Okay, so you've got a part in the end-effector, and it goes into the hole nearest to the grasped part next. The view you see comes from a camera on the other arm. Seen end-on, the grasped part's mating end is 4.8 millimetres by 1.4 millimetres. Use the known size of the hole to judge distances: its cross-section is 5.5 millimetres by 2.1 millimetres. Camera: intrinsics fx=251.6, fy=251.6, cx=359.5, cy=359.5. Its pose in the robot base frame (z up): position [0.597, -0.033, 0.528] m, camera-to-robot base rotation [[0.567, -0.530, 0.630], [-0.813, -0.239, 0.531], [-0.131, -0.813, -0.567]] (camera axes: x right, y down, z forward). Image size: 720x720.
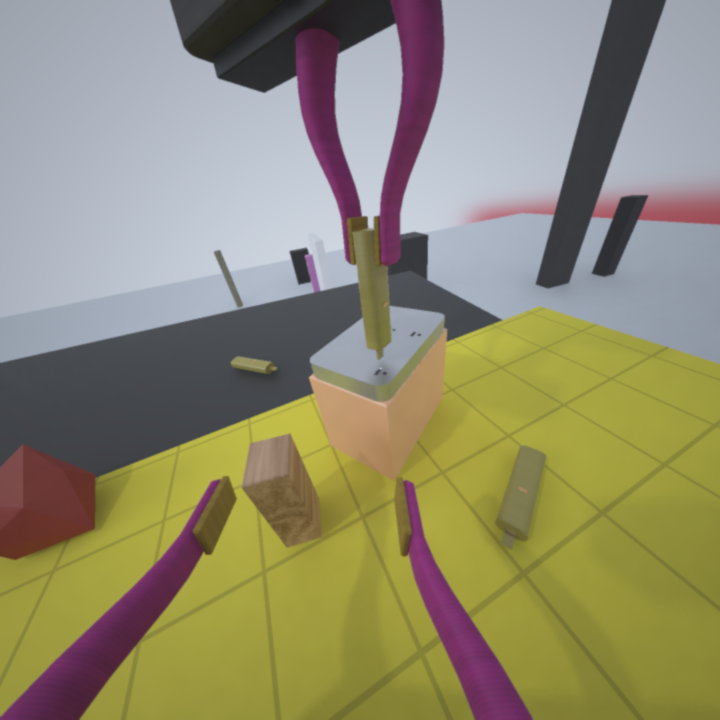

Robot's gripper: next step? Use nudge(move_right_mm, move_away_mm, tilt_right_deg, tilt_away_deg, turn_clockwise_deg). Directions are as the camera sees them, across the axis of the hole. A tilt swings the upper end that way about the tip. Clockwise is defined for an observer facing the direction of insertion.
nudge(-2.1, -8.6, -1, -4, 0)
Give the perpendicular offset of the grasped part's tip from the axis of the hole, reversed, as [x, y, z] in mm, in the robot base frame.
[-8.3, -3.2, 0.0]
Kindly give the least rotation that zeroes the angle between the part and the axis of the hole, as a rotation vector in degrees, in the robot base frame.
[2, -4, 0]
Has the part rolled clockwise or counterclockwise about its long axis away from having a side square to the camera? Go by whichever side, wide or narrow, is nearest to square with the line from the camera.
clockwise
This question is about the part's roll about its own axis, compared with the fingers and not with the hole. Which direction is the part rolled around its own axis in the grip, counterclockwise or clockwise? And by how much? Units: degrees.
Can't tell exactly from this view: somewhere between 21 degrees clockwise and 19 degrees counterclockwise. A closer look or another angle would help.
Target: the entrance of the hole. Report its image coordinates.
[377, 371]
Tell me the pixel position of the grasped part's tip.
[380, 357]
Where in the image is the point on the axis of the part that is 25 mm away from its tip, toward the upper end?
[376, 313]
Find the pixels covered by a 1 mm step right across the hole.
2.0
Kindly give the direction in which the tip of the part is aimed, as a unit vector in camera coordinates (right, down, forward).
[0.12, 0.85, 0.51]
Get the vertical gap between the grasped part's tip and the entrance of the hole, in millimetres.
2
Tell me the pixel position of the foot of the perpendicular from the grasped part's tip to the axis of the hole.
[377, 367]
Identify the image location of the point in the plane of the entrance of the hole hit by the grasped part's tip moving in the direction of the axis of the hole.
[380, 361]
